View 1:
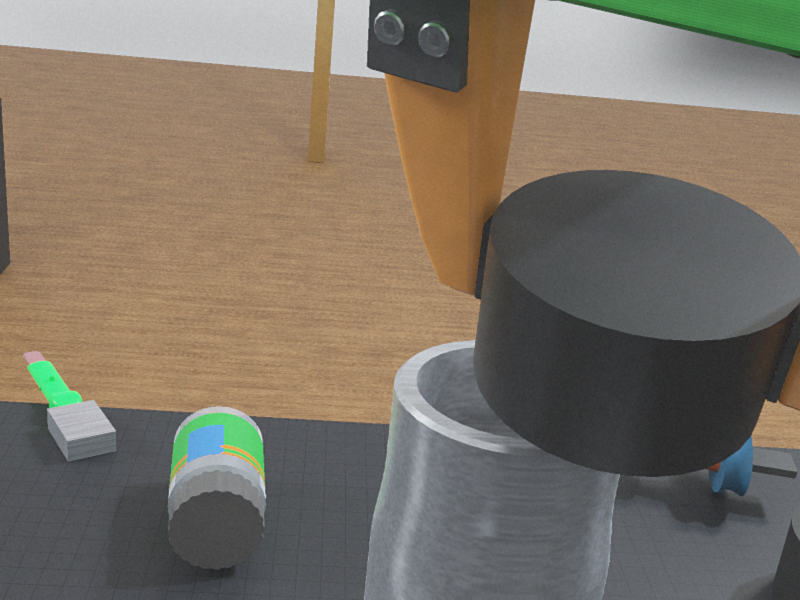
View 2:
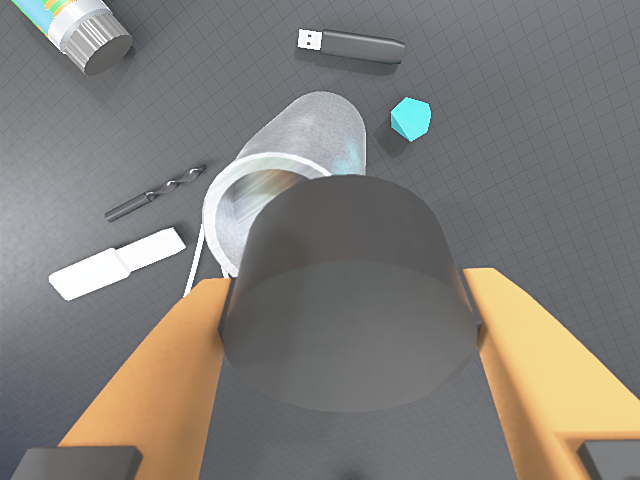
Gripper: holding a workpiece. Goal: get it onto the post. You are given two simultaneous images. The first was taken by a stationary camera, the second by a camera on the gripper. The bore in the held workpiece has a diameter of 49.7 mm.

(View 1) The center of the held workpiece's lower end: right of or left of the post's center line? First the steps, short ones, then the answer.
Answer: Leading end at [613, 375], post at [512, 389]
Gap along the axis ≈ 10.8 mm
Pushed straight on, it lands at [604, 424]
Its miss has a component of 95.9 px right
Scale that way ≈ 5.1 px/mm
Offset = 95.9 / 5.1 = 18.8 mm
Answer: right
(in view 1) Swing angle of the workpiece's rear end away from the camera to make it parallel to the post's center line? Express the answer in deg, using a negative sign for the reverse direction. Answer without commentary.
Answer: +13
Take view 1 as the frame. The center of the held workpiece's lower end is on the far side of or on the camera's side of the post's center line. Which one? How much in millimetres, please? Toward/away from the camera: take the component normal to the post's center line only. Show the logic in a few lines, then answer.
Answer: View 1: leading end at [613, 375], post at [512, 389]
View 2: leading end at [344, 259], post at [278, 232]
Let g be the gap along the axis, d the offset away from view 1's camera, and s the offset to the right in view 1
s ≈ 18.8 mm
In view 1 it looks 5.7 mm out along the axis: 0.89 g + 0.45 d - 0.02 s = 5.7
In view 2 it looks -0.7 mm out along the axis: 0.49 g - 0.65 d - 0.59 s = -0.7
Solving: g = 10.8 mm, d = -7.8 mm
Answer: 7.8 mm to the camera's side
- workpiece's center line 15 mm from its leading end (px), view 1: [629, 311]
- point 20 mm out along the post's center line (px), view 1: [526, 299]
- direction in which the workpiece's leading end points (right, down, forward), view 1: [-0.06, 0.81, 0.58]
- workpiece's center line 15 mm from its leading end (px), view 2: [345, 301]
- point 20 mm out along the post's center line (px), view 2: [263, 267]
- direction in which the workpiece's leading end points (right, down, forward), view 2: [0.02, -0.64, 0.77]
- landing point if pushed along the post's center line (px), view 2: [345, 241]
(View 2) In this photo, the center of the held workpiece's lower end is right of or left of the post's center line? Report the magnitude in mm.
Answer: 20.1 mm right
